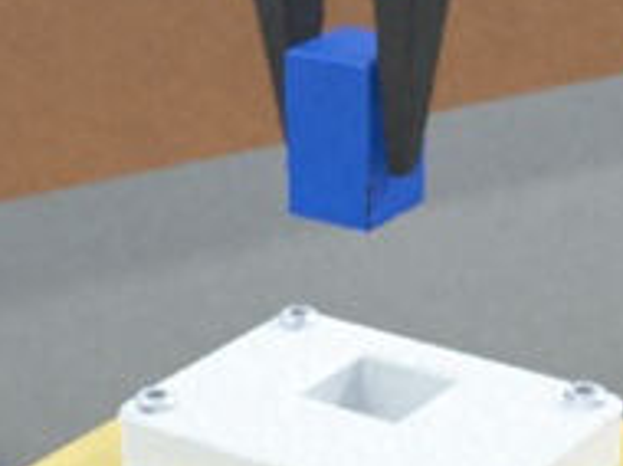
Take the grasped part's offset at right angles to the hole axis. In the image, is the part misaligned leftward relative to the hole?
Yes
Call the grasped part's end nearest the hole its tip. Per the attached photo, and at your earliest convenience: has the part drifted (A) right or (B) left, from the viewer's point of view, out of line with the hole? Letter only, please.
B
